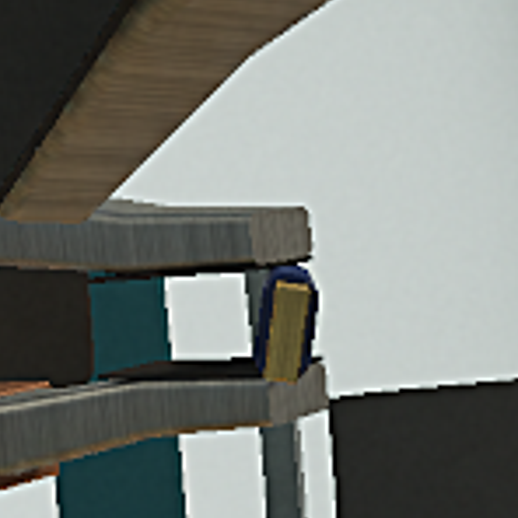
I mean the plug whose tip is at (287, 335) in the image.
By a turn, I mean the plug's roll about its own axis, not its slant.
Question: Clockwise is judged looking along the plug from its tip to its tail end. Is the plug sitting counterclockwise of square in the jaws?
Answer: No

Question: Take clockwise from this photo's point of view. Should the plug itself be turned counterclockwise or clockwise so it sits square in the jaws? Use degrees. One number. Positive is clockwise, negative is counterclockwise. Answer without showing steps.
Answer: -14

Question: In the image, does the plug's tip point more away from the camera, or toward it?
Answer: Toward

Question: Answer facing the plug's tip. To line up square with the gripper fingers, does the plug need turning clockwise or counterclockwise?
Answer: Counterclockwise
